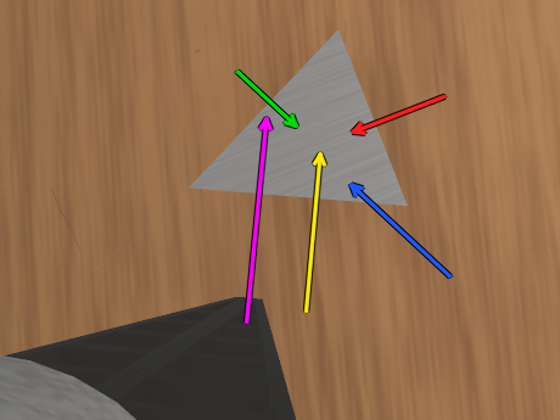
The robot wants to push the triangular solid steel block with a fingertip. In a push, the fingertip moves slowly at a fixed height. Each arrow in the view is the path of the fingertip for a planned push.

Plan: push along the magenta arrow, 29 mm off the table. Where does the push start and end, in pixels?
From (246, 322) to (266, 118)

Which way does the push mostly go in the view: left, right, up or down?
up

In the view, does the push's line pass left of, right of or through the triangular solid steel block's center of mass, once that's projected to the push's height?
Left of it

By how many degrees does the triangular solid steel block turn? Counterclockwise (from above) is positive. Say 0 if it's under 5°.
-45
